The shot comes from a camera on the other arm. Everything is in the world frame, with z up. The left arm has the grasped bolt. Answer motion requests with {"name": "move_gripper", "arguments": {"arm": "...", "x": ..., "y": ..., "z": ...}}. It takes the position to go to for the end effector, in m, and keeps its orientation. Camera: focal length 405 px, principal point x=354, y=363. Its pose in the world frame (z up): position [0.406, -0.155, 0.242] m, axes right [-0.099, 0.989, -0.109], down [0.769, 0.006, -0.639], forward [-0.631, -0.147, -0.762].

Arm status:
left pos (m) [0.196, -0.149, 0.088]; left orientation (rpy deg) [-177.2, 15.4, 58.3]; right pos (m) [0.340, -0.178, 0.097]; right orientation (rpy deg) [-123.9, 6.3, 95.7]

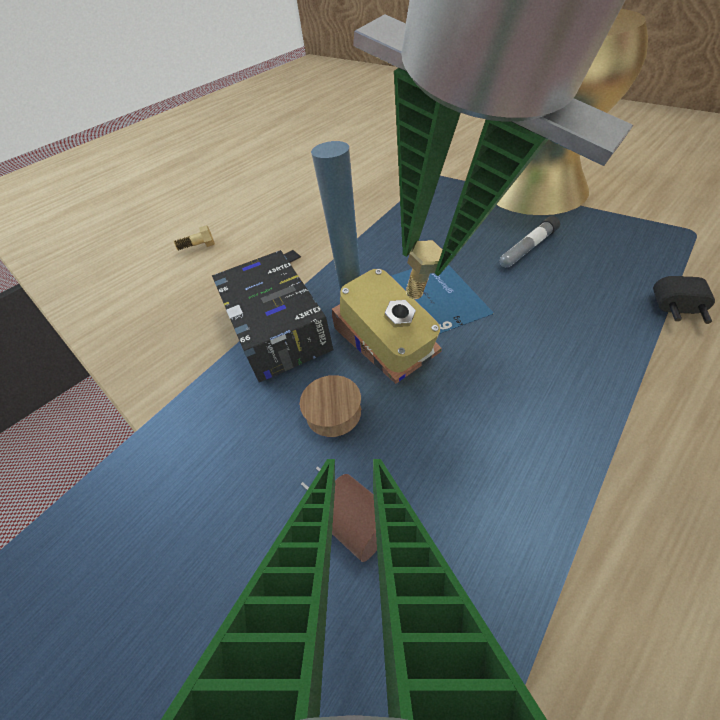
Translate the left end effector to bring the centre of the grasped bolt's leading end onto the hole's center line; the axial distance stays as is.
{"name": "move_gripper", "arguments": {"arm": "left", "x": 0.199, "y": -0.156, "z": 0.089}}
